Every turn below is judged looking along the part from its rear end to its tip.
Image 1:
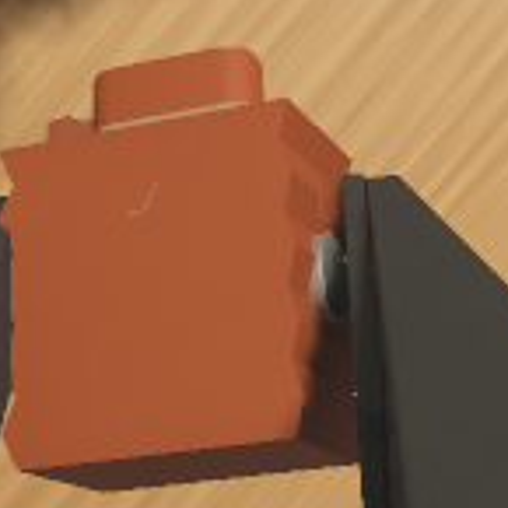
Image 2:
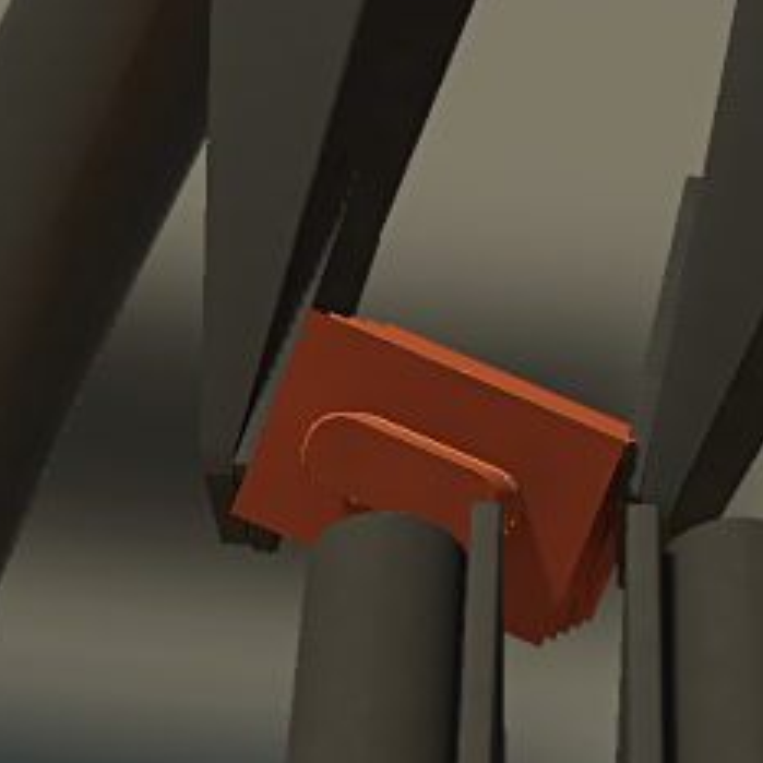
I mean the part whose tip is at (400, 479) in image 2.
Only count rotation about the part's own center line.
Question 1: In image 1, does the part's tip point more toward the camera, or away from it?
Away
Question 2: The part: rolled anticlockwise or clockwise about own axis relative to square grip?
Anticlockwise
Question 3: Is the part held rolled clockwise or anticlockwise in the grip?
Anticlockwise
